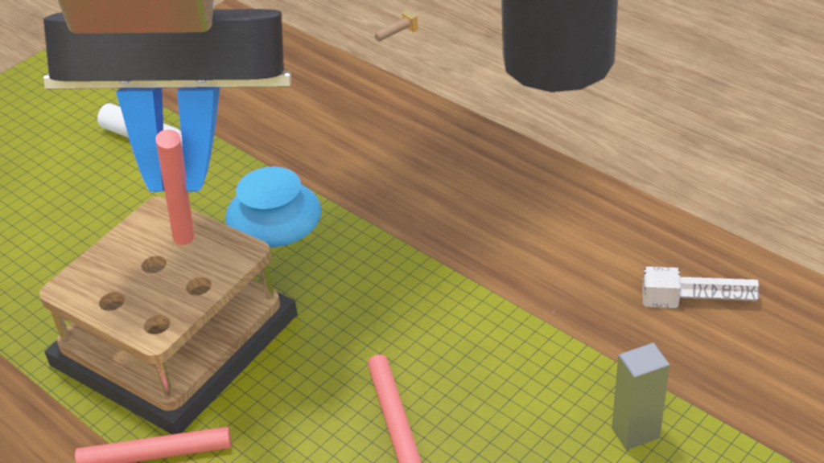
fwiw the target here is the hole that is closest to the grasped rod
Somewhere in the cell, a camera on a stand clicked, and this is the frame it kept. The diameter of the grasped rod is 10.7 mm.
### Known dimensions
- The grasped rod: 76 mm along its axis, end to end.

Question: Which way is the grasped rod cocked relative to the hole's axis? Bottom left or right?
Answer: left
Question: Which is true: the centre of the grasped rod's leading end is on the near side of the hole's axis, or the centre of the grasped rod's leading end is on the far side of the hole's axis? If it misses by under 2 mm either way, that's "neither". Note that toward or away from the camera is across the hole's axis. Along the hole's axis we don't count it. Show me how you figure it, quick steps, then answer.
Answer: Bottom at [183, 236], hole at [198, 286]
Gap along the axis ≈ 35.9 mm
Pushed straight in, it lands at [196, 287]
Its miss has a component of 0.5 px to the near side
Scale that way ≈ 1.34 px/mm
Offset = 0.5 / 1.34 = 0.4 mm
So: neither
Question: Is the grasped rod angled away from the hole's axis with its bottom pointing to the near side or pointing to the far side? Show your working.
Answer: Bottom at [183, 236]
50 mm back along its center line: [173, 174]
If it were straight, that would be at [163, 157]
The difference has a component of 16.1 px to the near side
At about 1.33 px/mm, that's 16.1 / 1.33 = 12.1 mm
Its tail end leans asin(12.1 / 50) = 14° that way, so its bottom points to the far side
So: far side
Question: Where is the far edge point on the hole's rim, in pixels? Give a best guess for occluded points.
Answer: [196, 277]
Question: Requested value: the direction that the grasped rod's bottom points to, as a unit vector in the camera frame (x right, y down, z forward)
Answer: [-0.07, 0.57, 0.82]
